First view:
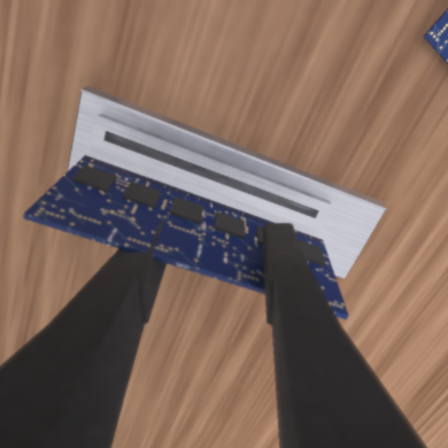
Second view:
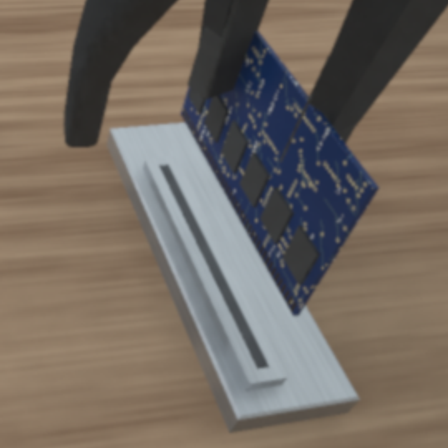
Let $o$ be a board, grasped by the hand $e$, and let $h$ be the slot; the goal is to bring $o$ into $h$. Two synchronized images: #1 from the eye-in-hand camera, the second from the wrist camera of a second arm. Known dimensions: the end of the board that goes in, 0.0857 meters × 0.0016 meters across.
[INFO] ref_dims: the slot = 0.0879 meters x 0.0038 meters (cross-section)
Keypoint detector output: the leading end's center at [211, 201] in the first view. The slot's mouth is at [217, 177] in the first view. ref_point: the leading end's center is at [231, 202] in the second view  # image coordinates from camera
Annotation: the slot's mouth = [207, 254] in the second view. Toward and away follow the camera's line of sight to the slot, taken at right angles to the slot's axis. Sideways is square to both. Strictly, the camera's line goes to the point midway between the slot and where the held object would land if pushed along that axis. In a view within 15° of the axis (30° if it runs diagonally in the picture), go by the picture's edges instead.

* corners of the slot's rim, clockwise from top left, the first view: [105, 130], [319, 210], [315, 218], [103, 140]
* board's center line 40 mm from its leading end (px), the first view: [202, 259]
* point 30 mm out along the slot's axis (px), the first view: [212, 207]
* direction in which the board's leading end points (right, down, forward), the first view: [-0.04, -0.53, 0.85]
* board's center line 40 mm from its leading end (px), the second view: [277, 91]
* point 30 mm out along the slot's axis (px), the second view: [234, 187]
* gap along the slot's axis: 24.5 mm
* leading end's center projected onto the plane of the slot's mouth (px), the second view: [209, 255]
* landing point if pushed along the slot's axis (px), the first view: [215, 178]
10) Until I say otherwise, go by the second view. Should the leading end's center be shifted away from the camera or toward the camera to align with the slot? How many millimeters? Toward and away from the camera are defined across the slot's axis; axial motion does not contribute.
away, 0.1 mm
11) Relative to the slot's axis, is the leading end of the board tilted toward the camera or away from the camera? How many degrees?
0°
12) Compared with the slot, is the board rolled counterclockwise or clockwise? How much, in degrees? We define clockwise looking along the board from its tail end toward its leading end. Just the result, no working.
0°
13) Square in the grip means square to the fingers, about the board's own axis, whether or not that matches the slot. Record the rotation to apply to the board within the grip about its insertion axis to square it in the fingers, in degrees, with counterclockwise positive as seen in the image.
+20°
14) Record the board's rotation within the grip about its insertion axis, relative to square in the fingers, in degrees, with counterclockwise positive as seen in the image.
-20°
